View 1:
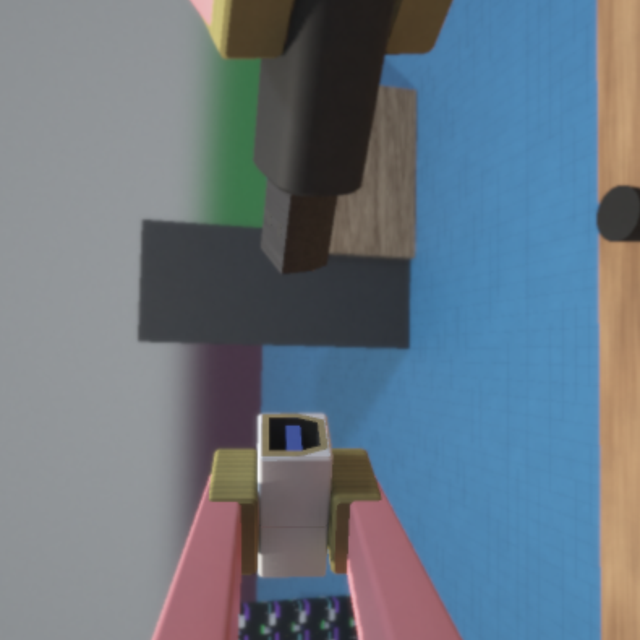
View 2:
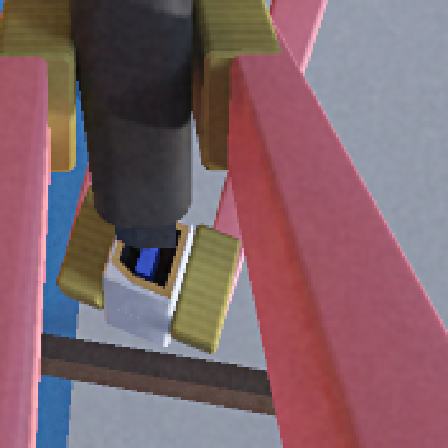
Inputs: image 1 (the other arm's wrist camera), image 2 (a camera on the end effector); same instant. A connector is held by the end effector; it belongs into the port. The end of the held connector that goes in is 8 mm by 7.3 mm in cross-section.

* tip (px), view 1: [294, 259]
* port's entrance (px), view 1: [294, 433]
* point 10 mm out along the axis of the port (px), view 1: [295, 377]
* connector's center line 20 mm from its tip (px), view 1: [313, 112]
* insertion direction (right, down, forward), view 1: [-0.01, 0.90, 0.44]
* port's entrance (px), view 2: [149, 249]
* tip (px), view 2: [144, 217]
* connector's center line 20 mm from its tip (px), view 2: [138, 129]
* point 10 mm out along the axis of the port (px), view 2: [150, 226]
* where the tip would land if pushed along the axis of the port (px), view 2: [140, 282]
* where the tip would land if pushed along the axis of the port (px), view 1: [291, 416]

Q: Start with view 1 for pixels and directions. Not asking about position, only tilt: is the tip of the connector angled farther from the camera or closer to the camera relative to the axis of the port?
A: farther

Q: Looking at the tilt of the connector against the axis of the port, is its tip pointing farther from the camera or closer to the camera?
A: farther

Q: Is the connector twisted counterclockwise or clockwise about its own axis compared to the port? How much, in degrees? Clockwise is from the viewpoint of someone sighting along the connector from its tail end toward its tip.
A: 21° counterclockwise

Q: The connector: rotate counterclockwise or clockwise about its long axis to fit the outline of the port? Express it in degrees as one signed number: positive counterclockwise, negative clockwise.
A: -21

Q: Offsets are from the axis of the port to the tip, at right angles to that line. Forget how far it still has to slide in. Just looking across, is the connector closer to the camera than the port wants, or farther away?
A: farther away

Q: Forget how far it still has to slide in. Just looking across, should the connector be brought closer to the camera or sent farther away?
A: closer

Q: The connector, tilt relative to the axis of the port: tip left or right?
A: left

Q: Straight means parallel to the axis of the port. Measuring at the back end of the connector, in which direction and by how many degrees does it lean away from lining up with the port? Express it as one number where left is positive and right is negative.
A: -5°

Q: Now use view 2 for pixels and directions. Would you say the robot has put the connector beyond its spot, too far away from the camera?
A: No

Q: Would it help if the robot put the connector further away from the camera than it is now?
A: Yes
